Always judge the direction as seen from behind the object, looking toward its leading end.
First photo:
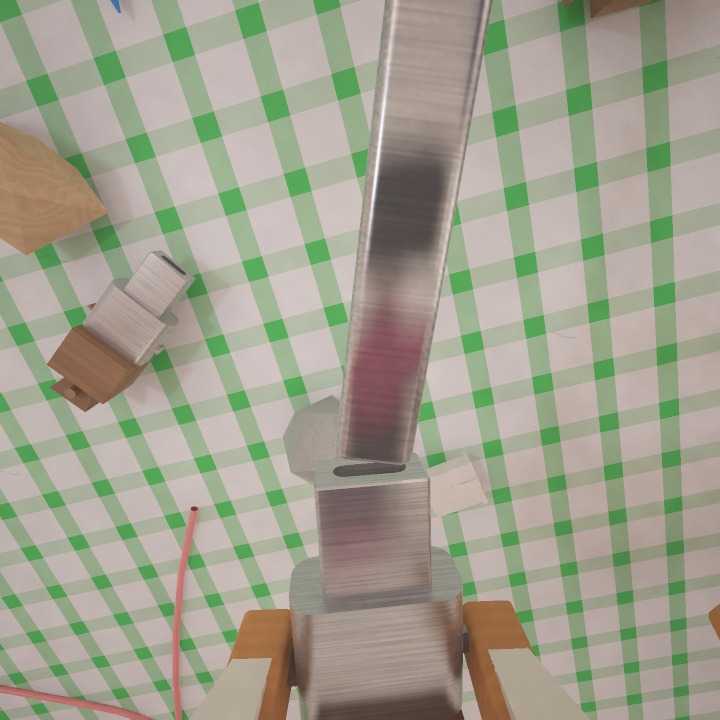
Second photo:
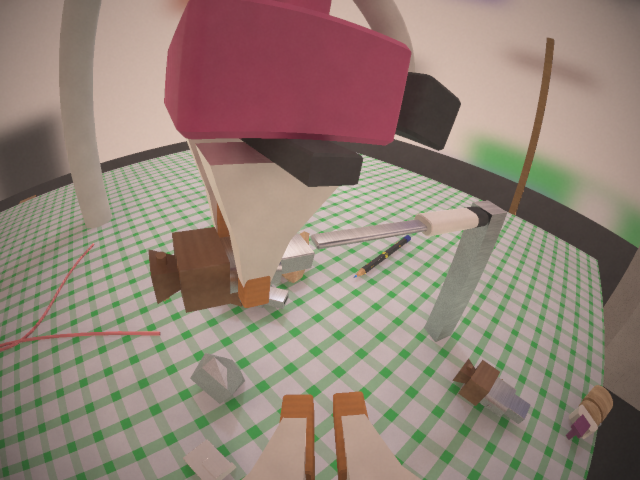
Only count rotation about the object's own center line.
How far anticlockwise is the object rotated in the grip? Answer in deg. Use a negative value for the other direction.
-5
